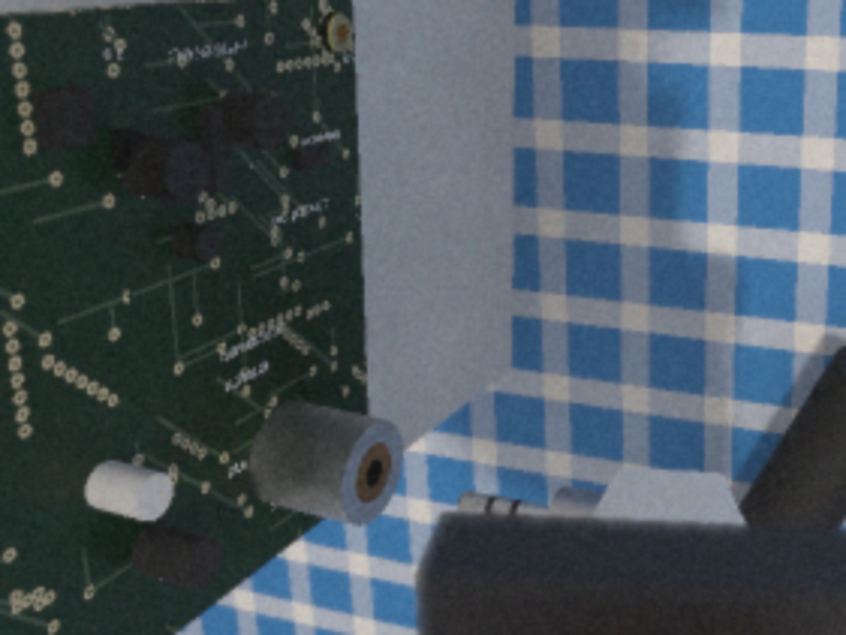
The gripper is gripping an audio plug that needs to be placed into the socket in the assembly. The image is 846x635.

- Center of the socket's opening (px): (373, 472)
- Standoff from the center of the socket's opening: 15.1 mm
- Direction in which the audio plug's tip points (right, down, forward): [-0.96, -0.13, 0.24]
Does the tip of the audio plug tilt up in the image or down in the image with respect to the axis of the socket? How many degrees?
Down, 2°
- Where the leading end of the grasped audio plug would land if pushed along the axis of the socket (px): (365, 479)
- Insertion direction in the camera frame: [-0.95, -0.15, 0.29]
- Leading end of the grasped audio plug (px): (461, 502)
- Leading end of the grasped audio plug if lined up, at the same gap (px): (468, 495)
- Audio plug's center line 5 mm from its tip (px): (495, 508)
